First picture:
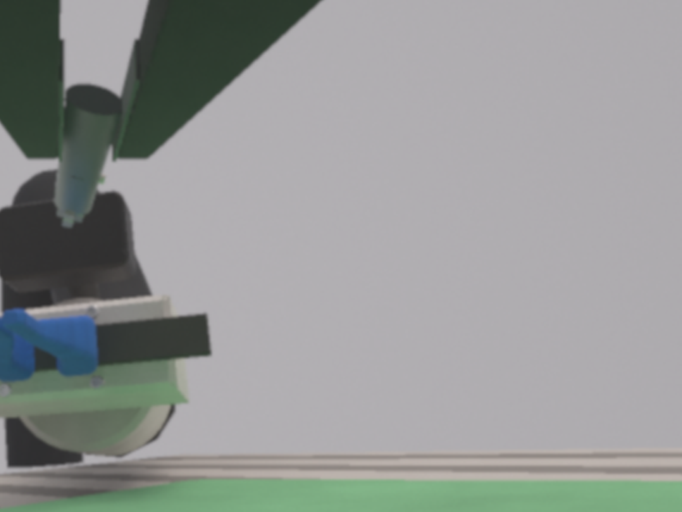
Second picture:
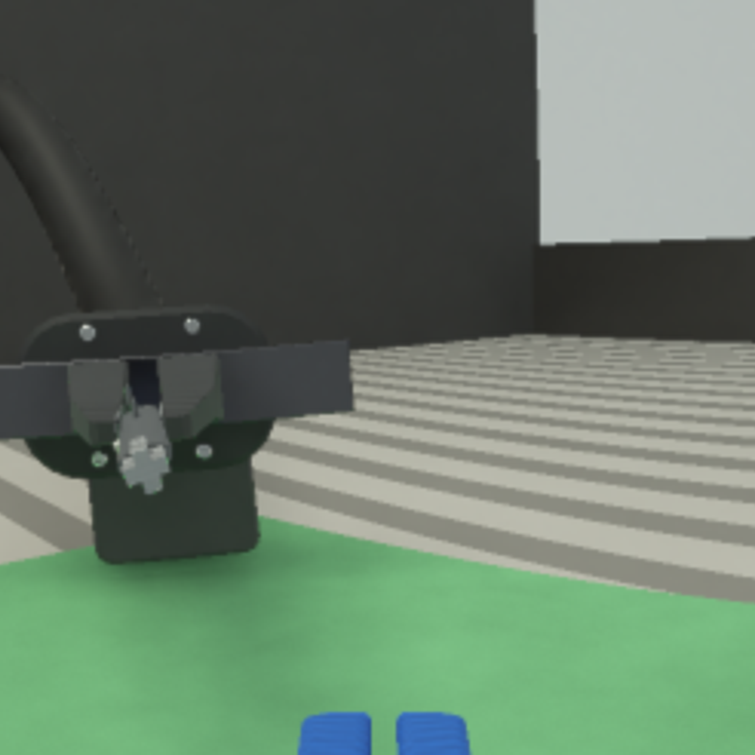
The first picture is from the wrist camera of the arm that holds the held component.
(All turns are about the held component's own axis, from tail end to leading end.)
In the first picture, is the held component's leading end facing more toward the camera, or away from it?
away
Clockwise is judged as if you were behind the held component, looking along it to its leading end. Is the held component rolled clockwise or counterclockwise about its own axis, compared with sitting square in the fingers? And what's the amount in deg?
clockwise, 16°
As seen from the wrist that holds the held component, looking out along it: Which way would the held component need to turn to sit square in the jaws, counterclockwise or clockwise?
counterclockwise
